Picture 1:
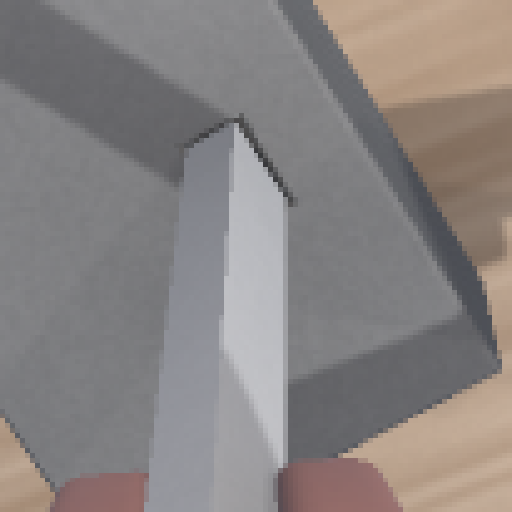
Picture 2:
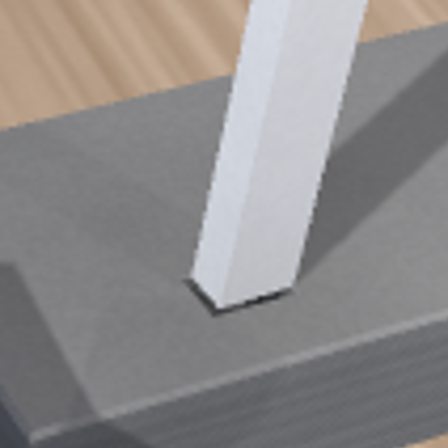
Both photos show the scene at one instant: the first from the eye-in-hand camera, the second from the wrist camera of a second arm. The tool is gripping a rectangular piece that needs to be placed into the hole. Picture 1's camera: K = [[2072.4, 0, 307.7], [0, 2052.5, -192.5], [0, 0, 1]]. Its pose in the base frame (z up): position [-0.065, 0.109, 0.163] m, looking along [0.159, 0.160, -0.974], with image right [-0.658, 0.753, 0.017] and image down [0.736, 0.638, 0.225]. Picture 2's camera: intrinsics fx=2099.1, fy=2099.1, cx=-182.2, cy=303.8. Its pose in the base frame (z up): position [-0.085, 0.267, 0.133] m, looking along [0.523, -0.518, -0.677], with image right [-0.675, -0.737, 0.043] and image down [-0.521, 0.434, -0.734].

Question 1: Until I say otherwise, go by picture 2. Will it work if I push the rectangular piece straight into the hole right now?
Yes. It's lined up and straight, so push it straight in.
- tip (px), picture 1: (235, 173)
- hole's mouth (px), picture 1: (237, 174)
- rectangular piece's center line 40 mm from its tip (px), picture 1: (221, 452)
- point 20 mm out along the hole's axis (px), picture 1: (232, 294)
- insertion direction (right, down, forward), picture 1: [-0.02, -0.23, 0.97]
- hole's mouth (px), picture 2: (239, 283)
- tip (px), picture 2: (242, 281)
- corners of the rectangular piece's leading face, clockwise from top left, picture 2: (191, 277), (264, 255), (293, 286), (219, 308)
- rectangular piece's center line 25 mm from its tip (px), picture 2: (300, 36)
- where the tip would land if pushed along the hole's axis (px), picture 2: (241, 283)
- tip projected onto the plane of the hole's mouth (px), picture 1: (235, 172)
